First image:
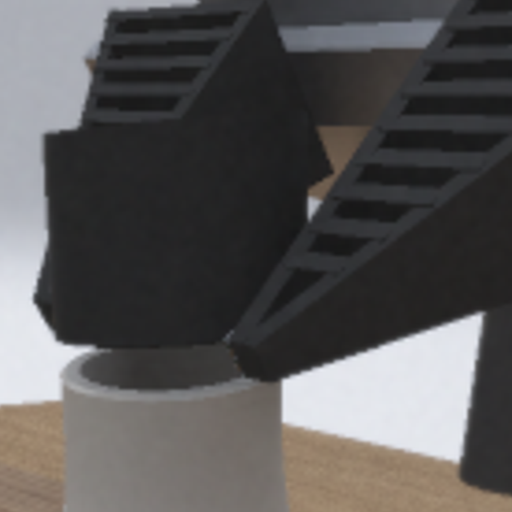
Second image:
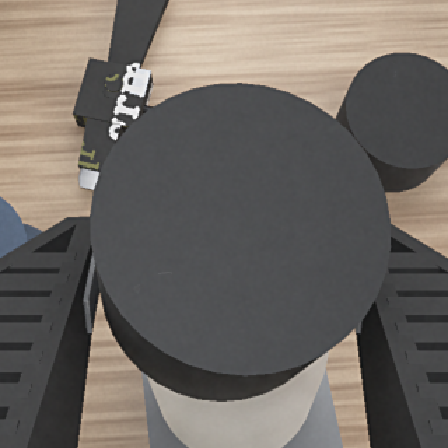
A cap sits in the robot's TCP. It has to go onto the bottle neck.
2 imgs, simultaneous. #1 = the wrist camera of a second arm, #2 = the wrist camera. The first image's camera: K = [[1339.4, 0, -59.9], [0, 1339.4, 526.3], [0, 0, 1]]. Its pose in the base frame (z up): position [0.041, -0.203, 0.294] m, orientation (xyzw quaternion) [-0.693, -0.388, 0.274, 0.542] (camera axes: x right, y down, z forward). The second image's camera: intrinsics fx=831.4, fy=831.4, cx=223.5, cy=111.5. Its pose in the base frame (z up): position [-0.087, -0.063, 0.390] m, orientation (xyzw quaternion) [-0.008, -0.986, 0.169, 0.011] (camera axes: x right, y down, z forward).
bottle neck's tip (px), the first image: (169, 363)
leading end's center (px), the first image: (179, 331)
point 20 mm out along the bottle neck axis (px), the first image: (163, 212)
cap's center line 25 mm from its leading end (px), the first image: (172, 133)
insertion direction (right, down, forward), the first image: [0.10, 0.92, 0.38]
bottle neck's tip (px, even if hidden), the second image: (234, 284)
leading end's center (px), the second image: (220, 275)
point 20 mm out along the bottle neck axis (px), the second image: (234, 232)
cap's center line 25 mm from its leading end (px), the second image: (241, 221)
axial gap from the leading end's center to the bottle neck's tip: 4.7 mm
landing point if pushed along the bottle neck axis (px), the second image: (221, 286)
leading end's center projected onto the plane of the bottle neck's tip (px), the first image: (180, 366)
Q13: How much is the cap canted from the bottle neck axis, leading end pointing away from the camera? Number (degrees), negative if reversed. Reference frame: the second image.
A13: 5.4
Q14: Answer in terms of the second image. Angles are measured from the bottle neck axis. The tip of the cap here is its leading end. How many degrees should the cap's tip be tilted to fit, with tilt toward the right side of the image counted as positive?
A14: 6.1°
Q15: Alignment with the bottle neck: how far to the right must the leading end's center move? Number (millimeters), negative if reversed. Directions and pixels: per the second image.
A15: 2.0
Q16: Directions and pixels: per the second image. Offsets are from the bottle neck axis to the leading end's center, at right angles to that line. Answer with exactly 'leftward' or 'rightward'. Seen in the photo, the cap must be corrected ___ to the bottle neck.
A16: rightward
